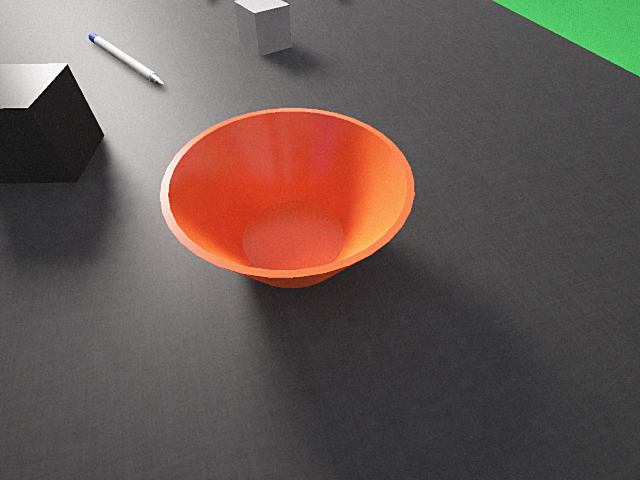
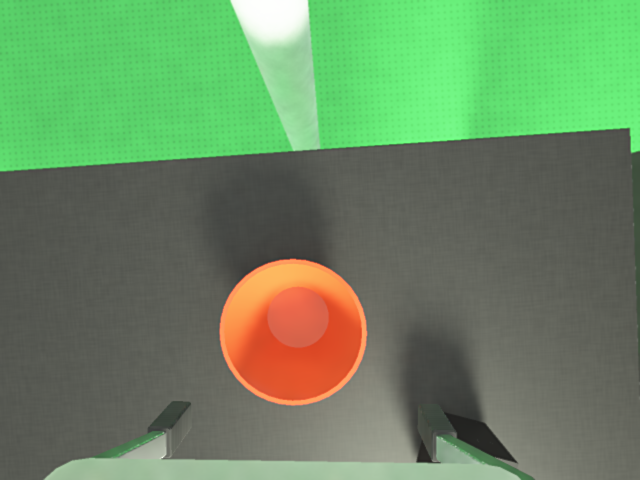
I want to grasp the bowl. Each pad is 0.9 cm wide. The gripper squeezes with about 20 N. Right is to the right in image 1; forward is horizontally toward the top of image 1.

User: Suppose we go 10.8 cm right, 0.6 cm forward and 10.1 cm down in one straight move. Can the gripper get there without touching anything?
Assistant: Yes
